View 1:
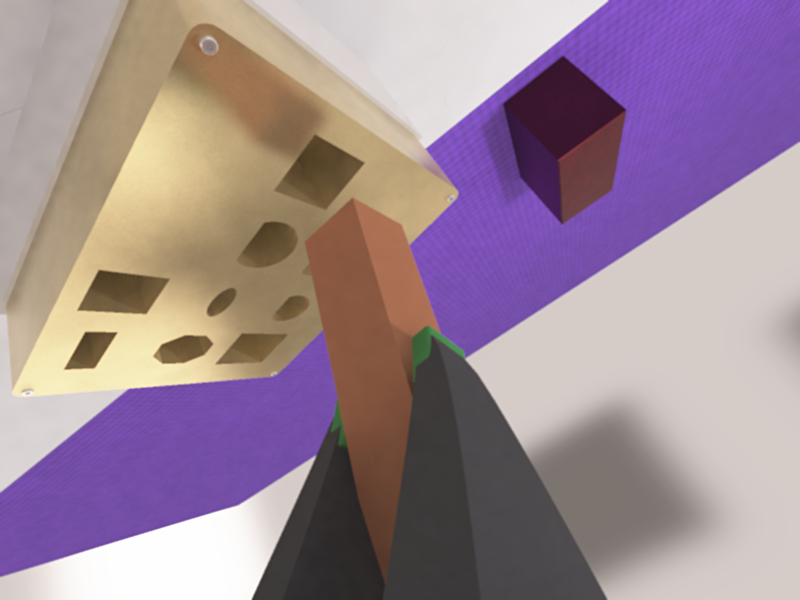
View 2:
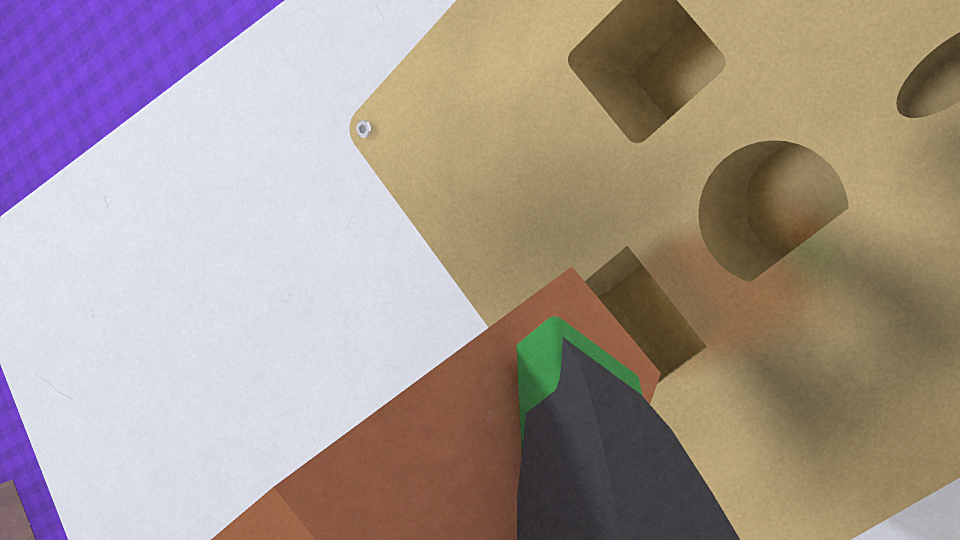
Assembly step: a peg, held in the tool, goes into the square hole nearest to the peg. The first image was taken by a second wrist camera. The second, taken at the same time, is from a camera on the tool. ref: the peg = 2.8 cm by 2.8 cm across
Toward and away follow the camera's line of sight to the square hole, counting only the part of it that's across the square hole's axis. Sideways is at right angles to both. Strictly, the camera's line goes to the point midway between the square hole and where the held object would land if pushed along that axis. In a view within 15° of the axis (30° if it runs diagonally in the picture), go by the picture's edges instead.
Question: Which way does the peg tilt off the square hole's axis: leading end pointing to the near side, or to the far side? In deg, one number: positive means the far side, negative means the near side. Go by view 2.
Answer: 10
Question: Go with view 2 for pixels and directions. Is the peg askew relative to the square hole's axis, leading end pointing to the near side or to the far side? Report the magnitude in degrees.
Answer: far side, 10 degrees
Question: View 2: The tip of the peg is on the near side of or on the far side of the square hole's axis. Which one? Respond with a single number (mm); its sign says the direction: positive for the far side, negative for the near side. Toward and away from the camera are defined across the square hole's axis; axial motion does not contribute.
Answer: 0
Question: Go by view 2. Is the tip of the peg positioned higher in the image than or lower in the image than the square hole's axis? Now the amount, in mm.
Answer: 0 mm
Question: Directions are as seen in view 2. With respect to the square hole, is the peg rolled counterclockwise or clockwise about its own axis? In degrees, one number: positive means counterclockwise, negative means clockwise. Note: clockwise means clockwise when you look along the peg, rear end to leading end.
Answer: 0
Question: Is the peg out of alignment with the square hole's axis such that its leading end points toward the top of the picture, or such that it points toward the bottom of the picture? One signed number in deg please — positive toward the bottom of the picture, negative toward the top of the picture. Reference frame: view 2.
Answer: -7
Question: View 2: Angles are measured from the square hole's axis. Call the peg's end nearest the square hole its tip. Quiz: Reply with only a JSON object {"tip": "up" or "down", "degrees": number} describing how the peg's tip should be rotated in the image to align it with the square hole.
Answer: {"tip": "down", "degrees": 7}
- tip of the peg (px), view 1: (354, 233)
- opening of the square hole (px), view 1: (320, 176)
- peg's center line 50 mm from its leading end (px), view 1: (386, 345)
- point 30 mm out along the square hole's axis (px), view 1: (349, 225)
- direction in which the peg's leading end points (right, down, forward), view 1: [-0.27, -0.86, 0.44]
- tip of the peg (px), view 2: (564, 360)
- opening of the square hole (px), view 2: (619, 332)
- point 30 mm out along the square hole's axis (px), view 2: (573, 357)
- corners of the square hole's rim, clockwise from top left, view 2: (538, 319), (627, 245), (707, 347), (612, 417)
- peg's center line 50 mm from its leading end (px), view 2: (505, 433)
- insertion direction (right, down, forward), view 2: [0.46, -0.12, 0.88]
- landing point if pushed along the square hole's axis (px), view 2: (618, 331)
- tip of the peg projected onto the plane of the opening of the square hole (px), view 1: (321, 176)
